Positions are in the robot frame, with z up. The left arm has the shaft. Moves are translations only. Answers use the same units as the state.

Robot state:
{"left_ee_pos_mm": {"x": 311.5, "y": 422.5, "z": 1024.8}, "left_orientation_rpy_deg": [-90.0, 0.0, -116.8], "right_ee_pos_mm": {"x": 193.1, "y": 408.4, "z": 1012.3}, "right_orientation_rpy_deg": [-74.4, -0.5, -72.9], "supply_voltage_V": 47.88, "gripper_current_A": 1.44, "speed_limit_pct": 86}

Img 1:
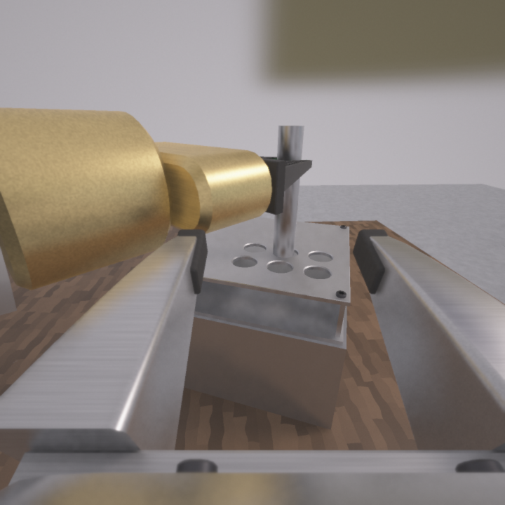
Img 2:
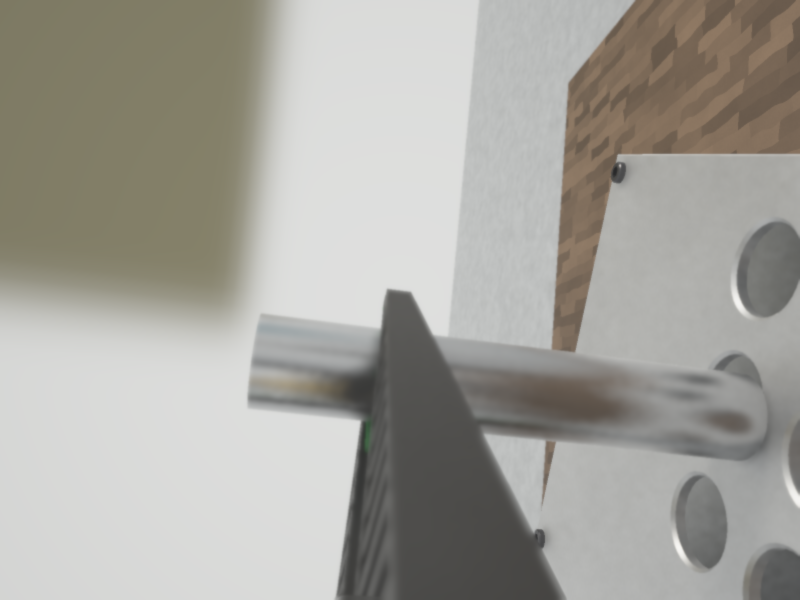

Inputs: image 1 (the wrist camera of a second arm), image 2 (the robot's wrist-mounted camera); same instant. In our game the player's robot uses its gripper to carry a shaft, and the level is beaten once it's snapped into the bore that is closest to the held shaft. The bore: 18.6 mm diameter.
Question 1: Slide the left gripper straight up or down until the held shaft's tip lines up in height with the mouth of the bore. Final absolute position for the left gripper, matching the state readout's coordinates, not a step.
{"x": 311.5, "y": 422.5, "z": 1024.6}

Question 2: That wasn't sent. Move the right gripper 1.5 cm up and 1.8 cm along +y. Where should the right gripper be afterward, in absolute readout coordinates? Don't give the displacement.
{"x": 193.1, "y": 426.4, "z": 1027.3}
